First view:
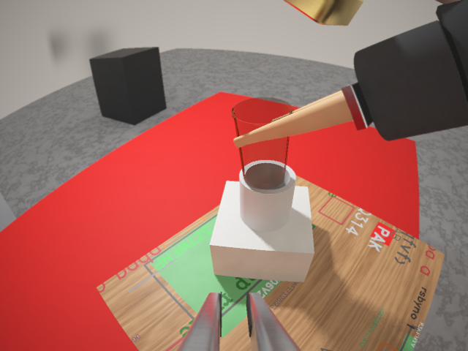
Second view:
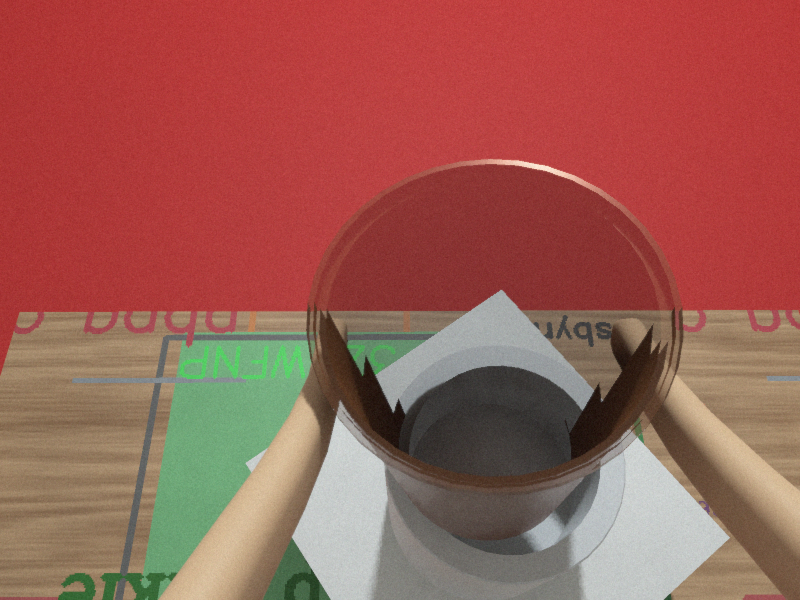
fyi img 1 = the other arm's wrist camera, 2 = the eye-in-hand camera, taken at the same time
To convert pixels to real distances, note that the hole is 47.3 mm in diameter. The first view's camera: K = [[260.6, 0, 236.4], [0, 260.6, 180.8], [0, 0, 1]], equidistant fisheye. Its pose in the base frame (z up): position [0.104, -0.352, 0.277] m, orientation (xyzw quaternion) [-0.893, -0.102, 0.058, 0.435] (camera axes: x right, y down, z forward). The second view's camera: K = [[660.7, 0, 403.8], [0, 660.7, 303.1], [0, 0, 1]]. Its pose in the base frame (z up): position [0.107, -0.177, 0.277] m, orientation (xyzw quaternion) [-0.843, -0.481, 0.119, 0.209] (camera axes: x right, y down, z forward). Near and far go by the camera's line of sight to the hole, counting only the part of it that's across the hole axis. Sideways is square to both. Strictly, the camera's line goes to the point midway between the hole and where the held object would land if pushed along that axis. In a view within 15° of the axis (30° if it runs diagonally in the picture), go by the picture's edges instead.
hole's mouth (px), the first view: [267, 175]
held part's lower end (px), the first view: [264, 174]
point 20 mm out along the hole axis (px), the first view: [269, 159]
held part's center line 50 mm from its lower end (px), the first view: [263, 133]
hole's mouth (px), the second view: [504, 454]
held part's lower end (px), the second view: [483, 447]
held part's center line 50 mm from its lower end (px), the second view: [486, 368]
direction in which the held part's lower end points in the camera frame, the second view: [0.09, 0.47, 0.88]
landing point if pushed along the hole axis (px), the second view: [482, 450]
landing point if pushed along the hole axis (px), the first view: [264, 177]

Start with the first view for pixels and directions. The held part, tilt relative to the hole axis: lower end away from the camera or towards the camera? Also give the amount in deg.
away, 4.2 deg

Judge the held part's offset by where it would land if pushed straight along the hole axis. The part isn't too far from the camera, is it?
No, it isn't.

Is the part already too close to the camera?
Yes

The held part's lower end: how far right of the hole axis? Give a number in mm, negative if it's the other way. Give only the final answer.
-4.0

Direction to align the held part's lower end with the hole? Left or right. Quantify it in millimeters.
right, 4.0 mm

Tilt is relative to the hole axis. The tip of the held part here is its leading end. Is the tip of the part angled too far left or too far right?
Too far right

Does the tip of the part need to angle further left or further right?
Further left
